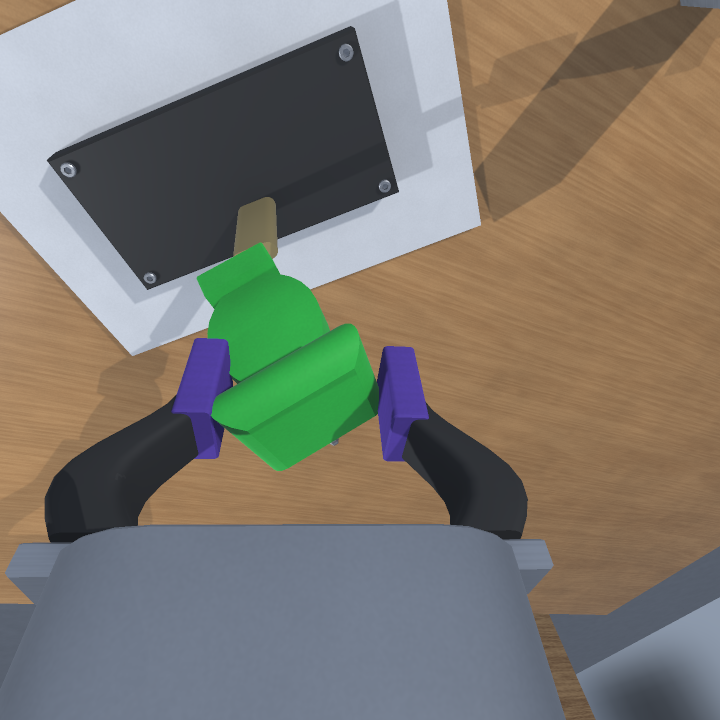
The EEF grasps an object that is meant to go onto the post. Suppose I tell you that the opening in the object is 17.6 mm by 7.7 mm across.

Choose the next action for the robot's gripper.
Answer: Tilt the object's tail end 20.9° left and 6.8° toward the camera, pivoting on its leading end. Move the object 5.5 mm right and 1.8 mm toward the camera. Then slide it straight on.
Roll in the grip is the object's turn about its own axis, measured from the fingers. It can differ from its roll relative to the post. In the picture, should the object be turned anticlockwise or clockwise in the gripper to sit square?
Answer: clockwise
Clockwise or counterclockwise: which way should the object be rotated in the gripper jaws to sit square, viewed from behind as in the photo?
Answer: Clockwise
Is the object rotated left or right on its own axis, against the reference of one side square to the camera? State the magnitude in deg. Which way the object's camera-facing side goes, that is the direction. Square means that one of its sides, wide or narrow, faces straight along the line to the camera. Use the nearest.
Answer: 3.6° left
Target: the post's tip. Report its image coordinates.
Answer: (255, 255)
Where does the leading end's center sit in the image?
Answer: (237, 273)
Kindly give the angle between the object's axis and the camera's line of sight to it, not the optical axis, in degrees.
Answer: 40.7
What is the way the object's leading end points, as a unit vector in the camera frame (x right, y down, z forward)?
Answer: [-0.47, -0.70, 0.54]
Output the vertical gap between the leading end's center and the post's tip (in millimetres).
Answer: 10.7
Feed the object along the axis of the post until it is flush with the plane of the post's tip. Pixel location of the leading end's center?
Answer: (239, 258)
